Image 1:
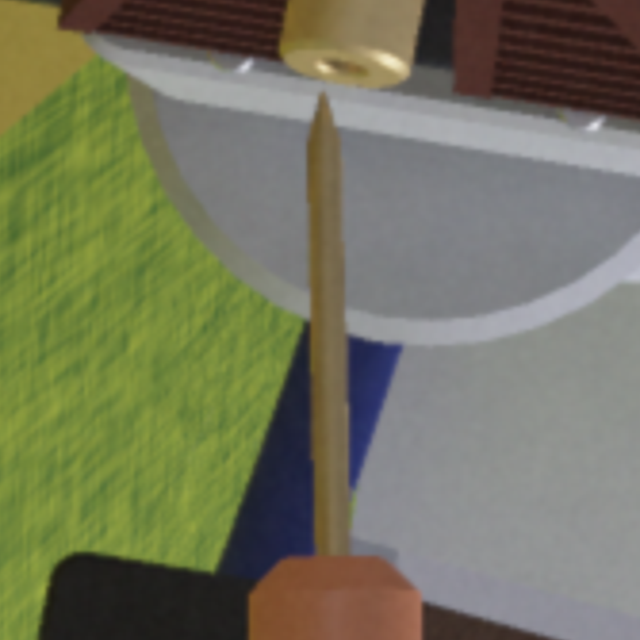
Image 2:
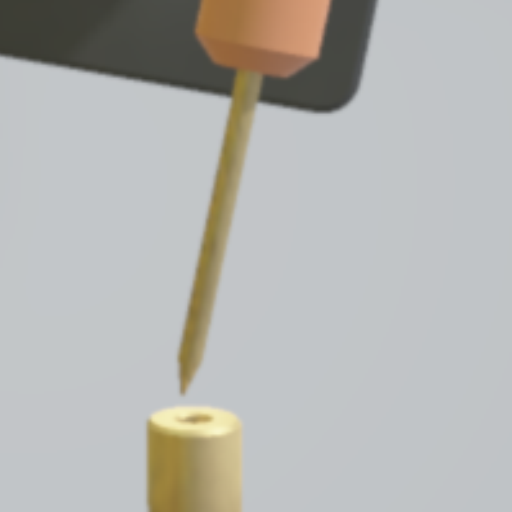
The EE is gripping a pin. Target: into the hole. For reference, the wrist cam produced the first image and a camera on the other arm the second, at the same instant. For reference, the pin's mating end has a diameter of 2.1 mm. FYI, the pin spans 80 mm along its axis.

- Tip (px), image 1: [322, 91]
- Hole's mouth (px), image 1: [342, 68]
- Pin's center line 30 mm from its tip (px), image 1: [334, 600]
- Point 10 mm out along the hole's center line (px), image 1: [311, 232]
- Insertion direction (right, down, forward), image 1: [0.19, -0.98, 0.06]
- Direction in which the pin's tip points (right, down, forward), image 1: [-0.02, -1.00, 0.07]
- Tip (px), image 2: [182, 395]
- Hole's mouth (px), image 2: [193, 418]
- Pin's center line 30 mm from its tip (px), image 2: [256, 40]
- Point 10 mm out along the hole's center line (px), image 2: [192, 299]
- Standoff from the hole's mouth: 1.8 mm
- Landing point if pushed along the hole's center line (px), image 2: [182, 415]
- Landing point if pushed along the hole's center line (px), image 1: [328, 62]
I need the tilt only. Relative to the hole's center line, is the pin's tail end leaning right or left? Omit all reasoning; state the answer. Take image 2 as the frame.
Right
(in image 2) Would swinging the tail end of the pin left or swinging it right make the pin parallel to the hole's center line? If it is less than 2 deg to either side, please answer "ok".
Left
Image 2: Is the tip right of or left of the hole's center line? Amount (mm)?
Left, 0.9 mm
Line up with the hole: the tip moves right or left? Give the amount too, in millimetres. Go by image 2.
Right, 0.9 mm
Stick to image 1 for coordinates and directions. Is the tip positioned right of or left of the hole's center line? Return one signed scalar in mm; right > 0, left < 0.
-0.9
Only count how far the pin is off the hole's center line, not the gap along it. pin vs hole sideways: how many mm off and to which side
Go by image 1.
0.9 mm, left
